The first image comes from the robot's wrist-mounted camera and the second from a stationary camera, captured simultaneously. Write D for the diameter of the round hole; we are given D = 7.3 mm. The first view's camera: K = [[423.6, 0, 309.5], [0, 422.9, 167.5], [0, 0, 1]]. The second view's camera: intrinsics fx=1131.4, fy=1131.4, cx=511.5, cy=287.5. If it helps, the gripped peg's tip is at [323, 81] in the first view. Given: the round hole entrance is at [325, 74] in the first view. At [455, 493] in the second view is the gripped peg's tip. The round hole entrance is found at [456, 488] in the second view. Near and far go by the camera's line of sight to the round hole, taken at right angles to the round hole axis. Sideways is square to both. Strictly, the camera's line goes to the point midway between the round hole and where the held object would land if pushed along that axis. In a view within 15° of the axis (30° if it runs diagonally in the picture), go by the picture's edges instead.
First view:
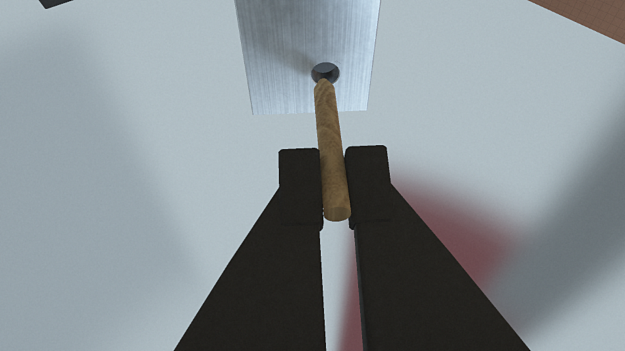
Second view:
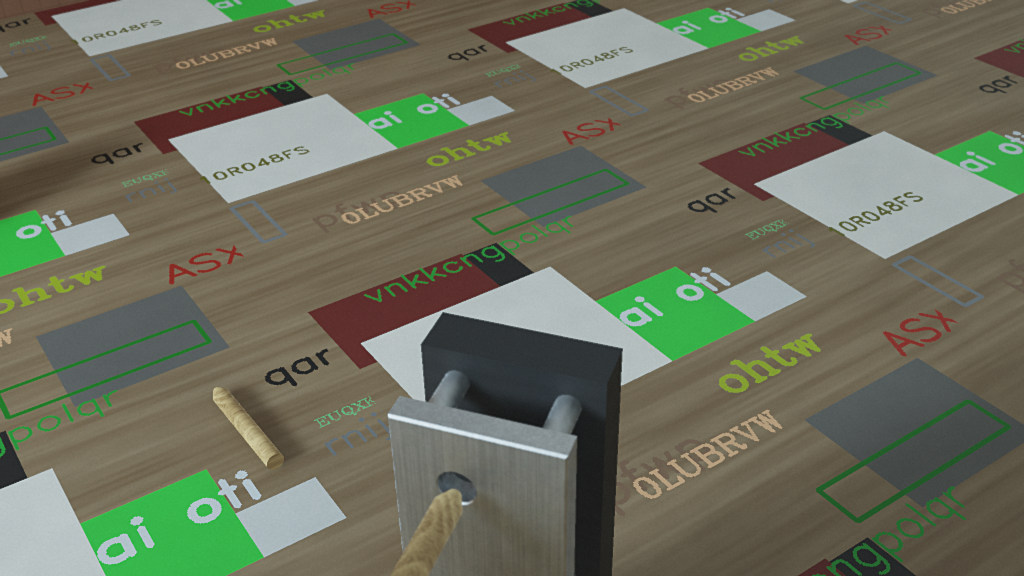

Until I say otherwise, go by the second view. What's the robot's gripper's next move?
Shift the gripped peg 1 mm away from the camera. Then slide it straight in.
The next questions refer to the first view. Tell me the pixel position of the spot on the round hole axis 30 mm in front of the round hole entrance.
[334, 162]
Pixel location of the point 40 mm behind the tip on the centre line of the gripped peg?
[337, 212]
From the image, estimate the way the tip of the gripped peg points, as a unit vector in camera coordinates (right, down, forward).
[-0.05, -0.78, 0.62]
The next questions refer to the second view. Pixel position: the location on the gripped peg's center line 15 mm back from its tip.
[420, 555]
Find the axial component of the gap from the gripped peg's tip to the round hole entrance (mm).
2 mm
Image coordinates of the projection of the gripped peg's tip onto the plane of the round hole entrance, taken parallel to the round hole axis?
[459, 486]
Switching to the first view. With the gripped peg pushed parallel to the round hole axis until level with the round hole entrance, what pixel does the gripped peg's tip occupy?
[322, 76]
